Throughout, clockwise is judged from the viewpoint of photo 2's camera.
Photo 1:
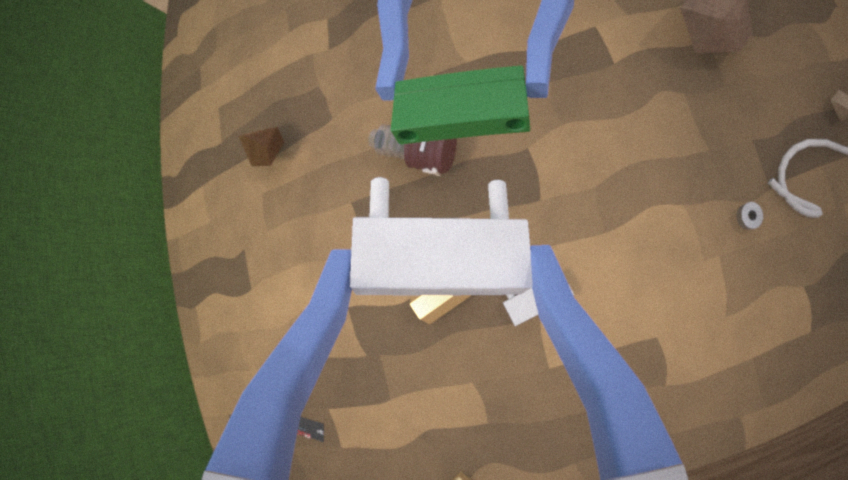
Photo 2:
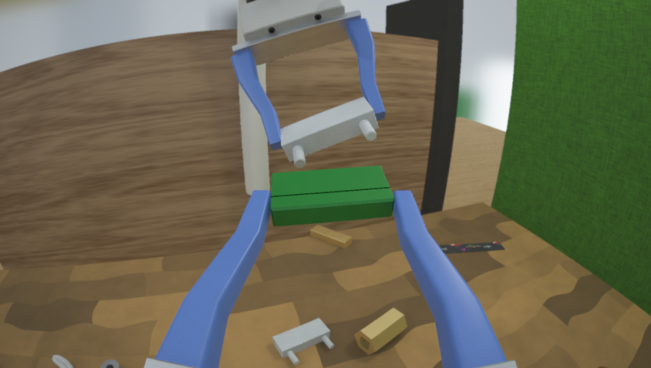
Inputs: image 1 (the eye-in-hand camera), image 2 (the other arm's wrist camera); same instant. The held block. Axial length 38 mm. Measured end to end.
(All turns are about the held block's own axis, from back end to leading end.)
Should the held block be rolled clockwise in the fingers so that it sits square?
yes
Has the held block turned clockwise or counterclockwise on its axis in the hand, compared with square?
counterclockwise
